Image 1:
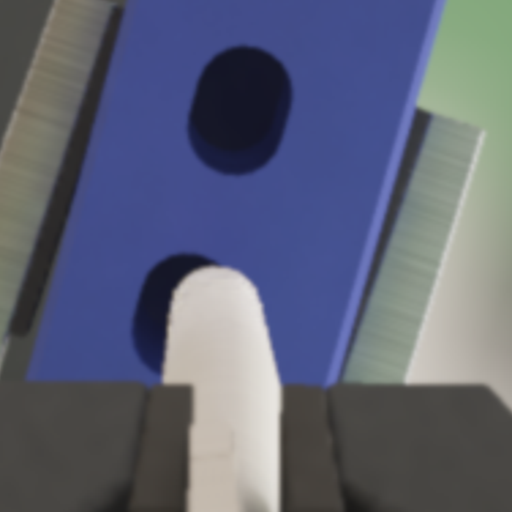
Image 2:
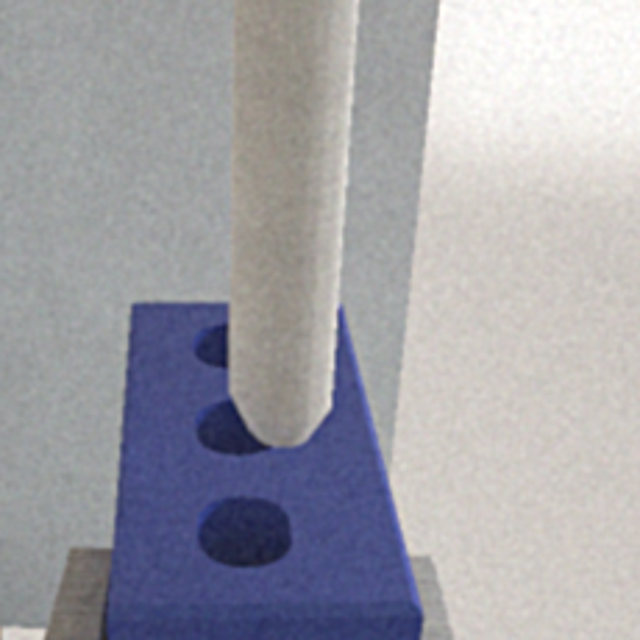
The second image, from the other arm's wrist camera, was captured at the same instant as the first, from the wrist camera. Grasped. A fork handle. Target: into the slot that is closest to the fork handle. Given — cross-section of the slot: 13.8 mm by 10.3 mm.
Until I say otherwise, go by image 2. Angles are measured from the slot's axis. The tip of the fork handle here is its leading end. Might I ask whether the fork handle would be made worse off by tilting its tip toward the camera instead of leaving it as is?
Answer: Yes

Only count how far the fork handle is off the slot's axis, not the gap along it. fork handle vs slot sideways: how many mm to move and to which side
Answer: 3.2 mm, left

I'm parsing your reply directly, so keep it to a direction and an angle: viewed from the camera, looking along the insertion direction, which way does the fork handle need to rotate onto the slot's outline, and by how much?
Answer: clockwise 23.5°

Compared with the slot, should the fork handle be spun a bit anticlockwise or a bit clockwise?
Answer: clockwise

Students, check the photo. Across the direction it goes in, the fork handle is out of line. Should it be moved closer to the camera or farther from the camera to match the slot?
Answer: Closer

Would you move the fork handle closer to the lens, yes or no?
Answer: Yes
